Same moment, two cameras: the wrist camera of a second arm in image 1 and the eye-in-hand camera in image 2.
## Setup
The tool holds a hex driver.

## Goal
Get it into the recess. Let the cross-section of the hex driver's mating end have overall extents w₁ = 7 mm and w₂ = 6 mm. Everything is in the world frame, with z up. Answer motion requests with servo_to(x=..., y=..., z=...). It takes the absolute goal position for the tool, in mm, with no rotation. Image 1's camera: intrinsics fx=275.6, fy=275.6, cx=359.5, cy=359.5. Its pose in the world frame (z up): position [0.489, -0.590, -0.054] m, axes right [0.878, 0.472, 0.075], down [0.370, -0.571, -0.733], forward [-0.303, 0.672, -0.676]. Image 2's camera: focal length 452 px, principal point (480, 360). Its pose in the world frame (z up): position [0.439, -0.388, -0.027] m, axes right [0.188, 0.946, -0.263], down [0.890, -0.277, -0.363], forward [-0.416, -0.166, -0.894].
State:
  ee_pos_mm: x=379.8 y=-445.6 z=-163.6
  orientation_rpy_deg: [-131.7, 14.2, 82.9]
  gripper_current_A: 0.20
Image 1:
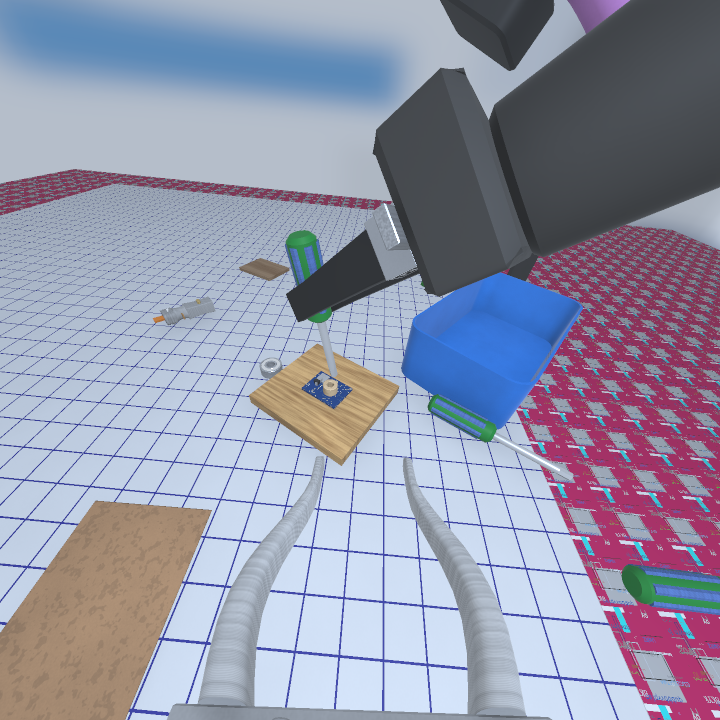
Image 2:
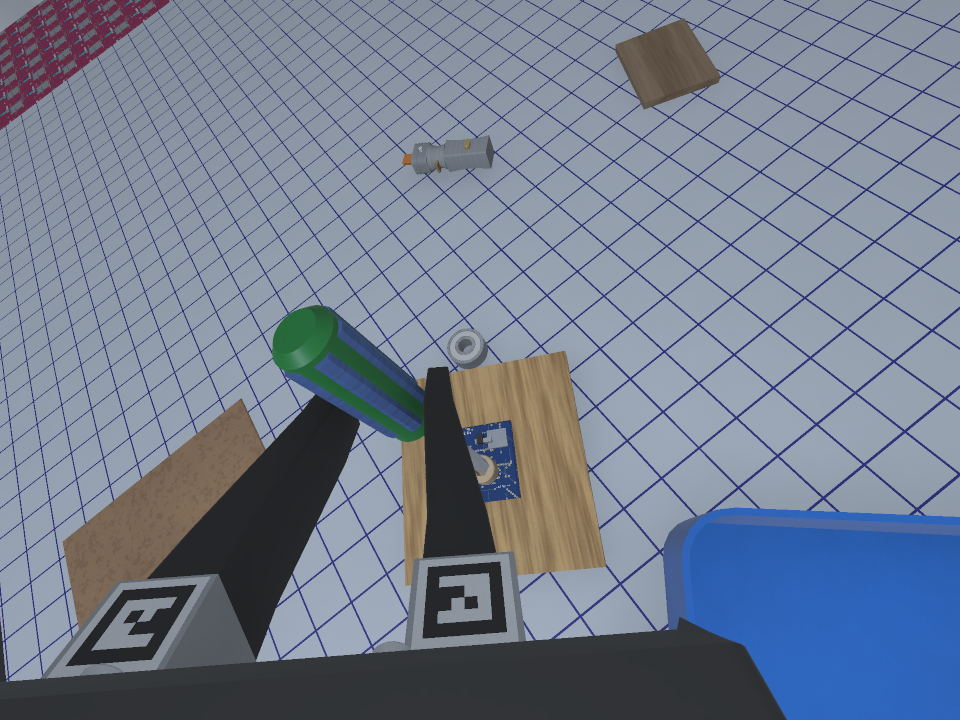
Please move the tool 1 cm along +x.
servo_to(x=389.8, y=-445.6, z=-163.6)

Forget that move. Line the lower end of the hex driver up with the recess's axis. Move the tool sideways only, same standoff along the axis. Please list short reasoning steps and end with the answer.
Now at x=379.8 y=-445.6 z=-163.6
Move by x=-1.6 y=-3.9 z=0.0
x: 379.8 - 1.6 = 378.2
y: -445.6 - 3.9 = -449.5
z: -163.6 + 0.0 = -163.6
Answer: servo_to(x=378.2, y=-449.5, z=-163.6)
